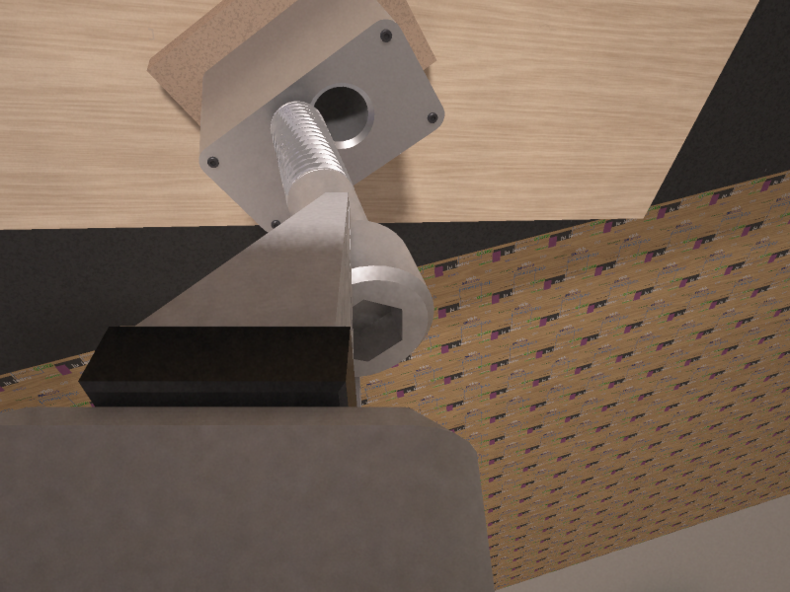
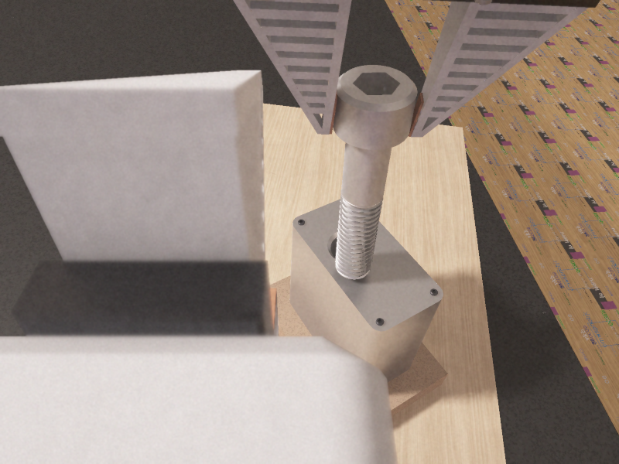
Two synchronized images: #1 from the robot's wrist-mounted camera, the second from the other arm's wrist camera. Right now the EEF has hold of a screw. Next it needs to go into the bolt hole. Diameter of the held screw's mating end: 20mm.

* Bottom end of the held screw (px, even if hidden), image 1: x=297, y=127
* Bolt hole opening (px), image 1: x=341, y=117
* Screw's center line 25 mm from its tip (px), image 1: x=307, y=156
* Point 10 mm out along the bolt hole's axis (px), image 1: x=346, y=128
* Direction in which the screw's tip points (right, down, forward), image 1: [-0.27, -0.62, 0.73]
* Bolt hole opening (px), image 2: x=349, y=246
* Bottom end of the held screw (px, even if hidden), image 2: x=352, y=265
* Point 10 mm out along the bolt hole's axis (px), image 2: x=351, y=235
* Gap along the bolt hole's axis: 4.2 mm
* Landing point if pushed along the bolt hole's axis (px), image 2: x=352, y=270
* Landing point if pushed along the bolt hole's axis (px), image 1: x=296, y=122
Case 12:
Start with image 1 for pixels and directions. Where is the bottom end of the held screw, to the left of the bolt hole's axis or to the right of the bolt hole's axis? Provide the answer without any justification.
Left
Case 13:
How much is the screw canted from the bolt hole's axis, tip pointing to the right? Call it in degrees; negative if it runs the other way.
-2
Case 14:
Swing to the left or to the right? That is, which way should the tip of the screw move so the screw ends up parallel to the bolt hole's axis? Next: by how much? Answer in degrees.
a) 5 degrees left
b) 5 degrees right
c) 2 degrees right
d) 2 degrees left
c
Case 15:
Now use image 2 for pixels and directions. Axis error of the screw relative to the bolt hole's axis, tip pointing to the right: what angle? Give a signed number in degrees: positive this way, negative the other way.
+2
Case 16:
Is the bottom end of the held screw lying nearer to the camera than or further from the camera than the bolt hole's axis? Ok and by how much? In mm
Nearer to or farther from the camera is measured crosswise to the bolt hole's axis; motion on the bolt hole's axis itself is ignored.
Nearer, 16.4 mm
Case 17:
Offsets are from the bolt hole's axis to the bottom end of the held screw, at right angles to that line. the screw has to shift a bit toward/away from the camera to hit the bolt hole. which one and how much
away, 16.4 mm
